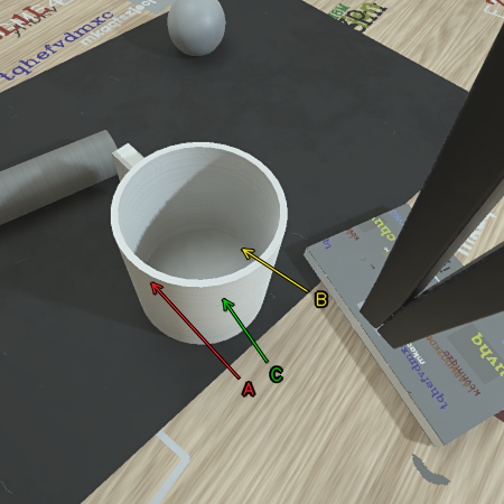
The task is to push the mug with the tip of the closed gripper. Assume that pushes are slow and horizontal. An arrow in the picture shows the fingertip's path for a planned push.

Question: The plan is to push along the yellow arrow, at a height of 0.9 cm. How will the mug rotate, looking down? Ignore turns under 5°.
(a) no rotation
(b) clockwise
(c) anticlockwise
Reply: c
